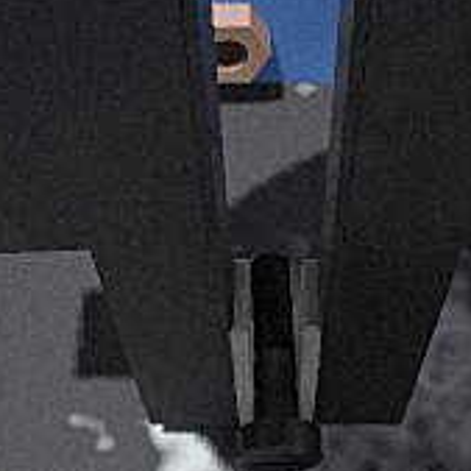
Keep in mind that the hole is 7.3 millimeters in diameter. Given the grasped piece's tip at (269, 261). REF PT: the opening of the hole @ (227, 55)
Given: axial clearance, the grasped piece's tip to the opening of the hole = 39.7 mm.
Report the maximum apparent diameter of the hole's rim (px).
43

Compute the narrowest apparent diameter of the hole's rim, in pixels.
31

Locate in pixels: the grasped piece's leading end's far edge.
(269, 271)

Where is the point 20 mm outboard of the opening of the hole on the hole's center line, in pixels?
(224, 138)

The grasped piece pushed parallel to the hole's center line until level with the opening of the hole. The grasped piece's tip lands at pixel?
(265, 77)

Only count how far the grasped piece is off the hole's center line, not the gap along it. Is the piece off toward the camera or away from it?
away

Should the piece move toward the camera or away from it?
toward

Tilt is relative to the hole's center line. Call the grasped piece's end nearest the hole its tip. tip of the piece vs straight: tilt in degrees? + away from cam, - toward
-2°

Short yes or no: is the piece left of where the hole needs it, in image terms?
No

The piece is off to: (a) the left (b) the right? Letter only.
b

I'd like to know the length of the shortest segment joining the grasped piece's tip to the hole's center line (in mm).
8.6
